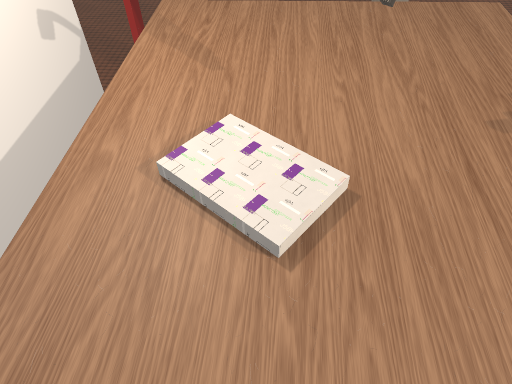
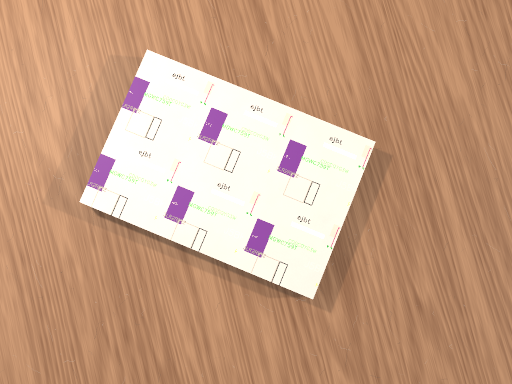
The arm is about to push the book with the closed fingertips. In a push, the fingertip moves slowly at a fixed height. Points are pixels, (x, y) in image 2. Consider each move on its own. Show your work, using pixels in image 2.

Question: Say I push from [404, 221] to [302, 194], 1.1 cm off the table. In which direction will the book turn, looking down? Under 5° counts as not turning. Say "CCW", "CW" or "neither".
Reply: Center of mass: [228, 173]
Looking along the push, its line passes 0.1 cm left of the center of mass.
That leaves almost no lever to turn it.
Answer: neither

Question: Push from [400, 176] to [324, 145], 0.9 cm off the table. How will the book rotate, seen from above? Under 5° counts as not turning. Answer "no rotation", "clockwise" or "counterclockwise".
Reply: Center of mass: [228, 173]
Looking along the push, its line passes 5.4 cm right of the center of mass.
Pushing on the right turns it counterclockwise.
Answer: counterclockwise

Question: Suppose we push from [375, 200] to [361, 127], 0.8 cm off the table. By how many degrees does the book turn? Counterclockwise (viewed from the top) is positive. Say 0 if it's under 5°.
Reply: Center of mass: [228, 173]
Looking along the push, its line passes 12.0 cm right of the center of mass.
Pushing on the right turns it counterclockwise.
Answer: 13

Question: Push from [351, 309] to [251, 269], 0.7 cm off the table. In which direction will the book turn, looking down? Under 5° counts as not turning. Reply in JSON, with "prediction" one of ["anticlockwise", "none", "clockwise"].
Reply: Center of mass: [228, 173]
Looking along the push, its line passes 6.9 cm left of the center of mass.
Pushing on the left turns it clockwise.
Answer: {"prediction": "clockwise"}

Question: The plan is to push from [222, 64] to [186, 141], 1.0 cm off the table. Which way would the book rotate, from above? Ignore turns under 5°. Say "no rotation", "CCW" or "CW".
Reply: Center of mass: [228, 173]
Looking along the push, its line passes 4.5 cm right of the center of mass.
Pushing on the right turns it counterclockwise.
Answer: CCW
